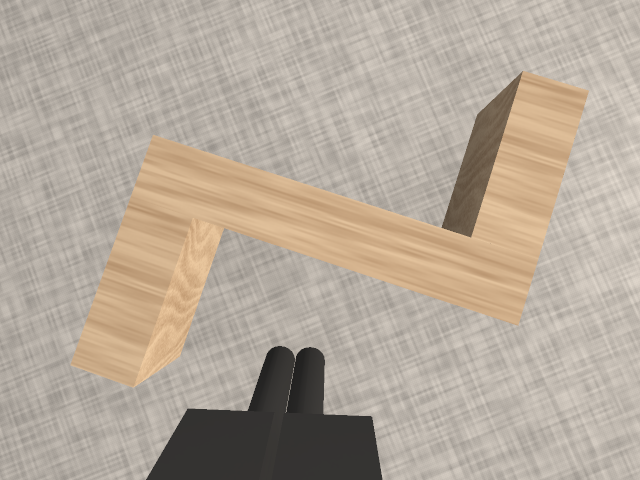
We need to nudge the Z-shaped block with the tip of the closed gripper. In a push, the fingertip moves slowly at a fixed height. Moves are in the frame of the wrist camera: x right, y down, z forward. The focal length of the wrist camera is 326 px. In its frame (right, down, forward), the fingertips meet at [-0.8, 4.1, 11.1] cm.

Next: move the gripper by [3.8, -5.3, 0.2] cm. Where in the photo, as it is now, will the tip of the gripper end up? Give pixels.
[404, 203]

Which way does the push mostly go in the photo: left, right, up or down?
up

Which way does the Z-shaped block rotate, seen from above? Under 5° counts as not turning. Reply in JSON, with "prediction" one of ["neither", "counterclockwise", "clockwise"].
{"prediction": "counterclockwise"}
